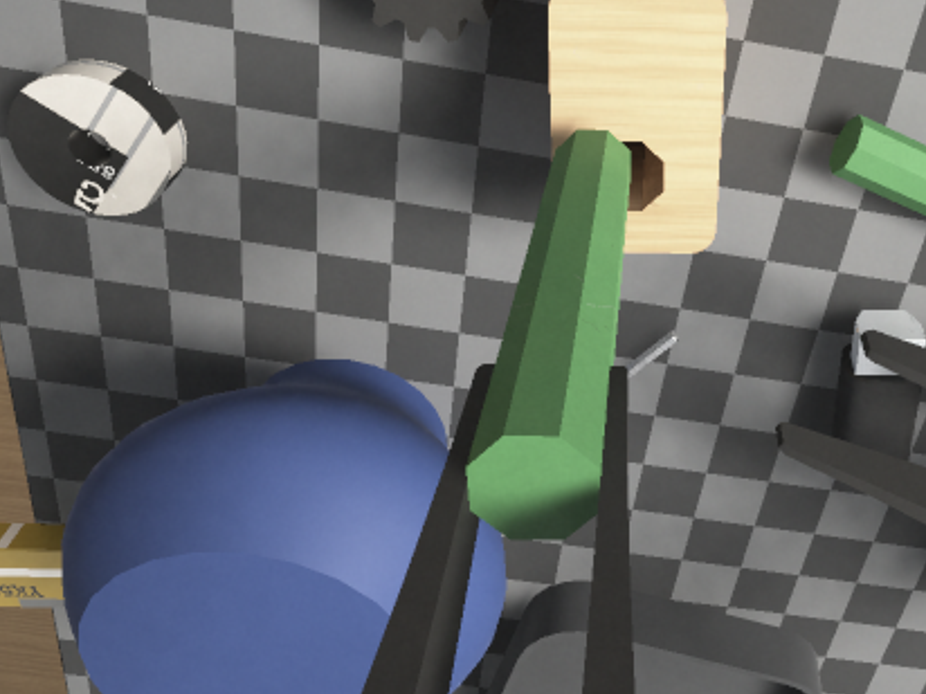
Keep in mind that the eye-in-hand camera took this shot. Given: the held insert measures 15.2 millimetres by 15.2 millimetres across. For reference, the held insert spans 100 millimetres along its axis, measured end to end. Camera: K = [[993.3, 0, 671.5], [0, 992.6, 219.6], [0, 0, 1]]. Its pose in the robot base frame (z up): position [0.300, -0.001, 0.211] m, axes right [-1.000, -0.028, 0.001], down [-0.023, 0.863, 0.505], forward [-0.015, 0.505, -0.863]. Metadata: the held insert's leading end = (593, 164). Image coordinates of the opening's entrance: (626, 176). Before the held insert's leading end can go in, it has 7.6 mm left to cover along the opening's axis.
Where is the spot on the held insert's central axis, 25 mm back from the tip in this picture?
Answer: (583, 215)

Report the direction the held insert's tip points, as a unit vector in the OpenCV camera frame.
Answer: [0.00, -0.43, 0.90]

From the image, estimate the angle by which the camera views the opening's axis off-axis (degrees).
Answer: 23

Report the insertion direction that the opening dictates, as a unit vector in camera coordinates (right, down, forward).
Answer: [0.00, -0.43, 0.90]

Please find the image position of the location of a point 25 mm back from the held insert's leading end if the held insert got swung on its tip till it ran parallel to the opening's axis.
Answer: (583, 215)

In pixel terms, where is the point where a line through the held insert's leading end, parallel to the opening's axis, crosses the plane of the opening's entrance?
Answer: (595, 151)

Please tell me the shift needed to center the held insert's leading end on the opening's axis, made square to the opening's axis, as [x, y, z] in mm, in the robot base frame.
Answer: [-6.6, 5.7, 0.5]

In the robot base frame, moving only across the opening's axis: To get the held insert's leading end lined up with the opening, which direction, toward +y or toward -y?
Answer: +y

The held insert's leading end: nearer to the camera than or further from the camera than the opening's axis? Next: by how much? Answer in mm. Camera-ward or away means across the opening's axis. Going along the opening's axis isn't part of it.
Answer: 5 mm nearer

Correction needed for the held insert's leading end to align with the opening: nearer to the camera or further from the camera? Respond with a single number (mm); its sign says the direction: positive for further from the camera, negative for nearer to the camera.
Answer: +5

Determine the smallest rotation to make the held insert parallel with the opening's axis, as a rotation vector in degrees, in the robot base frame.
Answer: [0, 0, 0]

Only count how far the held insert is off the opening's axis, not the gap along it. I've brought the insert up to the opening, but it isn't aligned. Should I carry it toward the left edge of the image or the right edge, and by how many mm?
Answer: The right edge, 7 mm

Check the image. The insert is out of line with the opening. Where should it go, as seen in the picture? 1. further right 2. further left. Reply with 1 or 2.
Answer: 1
